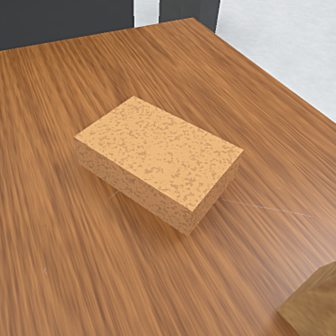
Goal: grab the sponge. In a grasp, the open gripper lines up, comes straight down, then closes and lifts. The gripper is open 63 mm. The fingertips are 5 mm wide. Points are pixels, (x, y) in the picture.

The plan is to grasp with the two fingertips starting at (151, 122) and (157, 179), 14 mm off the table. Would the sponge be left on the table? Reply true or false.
true
